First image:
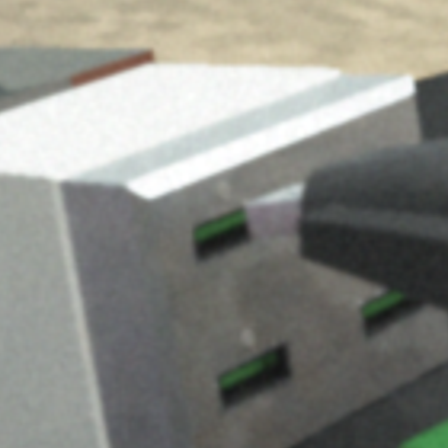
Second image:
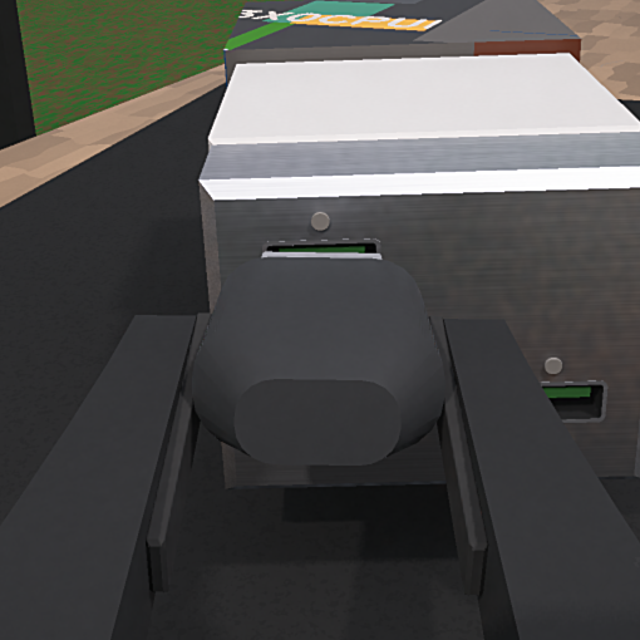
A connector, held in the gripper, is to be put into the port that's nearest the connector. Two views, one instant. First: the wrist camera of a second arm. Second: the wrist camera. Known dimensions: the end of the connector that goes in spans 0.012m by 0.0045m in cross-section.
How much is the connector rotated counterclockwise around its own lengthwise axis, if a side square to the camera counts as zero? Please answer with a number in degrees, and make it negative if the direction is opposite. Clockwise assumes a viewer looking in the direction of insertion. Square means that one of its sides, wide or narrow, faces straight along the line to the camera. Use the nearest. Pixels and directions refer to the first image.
9
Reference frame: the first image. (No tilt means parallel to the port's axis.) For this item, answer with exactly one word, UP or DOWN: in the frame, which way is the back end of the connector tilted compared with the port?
UP
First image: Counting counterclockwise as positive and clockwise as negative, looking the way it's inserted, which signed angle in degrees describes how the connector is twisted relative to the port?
-3°
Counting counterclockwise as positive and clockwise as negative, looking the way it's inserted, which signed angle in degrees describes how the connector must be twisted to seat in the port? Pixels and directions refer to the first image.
3°
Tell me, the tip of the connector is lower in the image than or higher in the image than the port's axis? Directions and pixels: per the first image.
Higher
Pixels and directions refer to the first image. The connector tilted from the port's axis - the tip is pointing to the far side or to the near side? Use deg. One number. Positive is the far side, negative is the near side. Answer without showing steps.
3
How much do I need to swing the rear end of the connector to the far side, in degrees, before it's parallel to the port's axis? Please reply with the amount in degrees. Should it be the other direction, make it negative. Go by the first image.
3
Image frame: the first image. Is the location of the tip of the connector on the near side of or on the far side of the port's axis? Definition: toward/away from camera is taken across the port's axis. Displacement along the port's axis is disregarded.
Near side
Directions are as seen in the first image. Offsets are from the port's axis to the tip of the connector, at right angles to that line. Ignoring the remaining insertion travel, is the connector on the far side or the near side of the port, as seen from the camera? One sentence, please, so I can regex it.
It is on the near side.
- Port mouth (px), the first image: (229, 231)
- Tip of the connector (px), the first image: (282, 210)
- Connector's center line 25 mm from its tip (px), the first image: (435, 191)
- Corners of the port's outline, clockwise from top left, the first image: (190, 227), (260, 198), (266, 234), (197, 265)
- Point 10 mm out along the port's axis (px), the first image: (286, 237)
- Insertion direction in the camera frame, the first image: [-0.70, 0.01, 0.72]
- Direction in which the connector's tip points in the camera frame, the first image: [-0.67, 0.16, 0.73]
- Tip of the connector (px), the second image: (321, 273)
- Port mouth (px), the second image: (322, 263)
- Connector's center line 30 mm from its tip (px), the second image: (318, 386)
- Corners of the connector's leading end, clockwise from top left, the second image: (262, 251), (381, 252), (380, 295), (262, 293)
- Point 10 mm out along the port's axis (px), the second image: (321, 303)
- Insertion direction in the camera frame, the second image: [0.00, -0.38, 0.93]
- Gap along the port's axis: 10 mm
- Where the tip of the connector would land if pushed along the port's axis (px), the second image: (322, 235)
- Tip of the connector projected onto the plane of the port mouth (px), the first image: (225, 204)
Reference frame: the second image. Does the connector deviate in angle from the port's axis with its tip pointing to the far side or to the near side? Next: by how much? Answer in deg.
Far side, 9 degrees
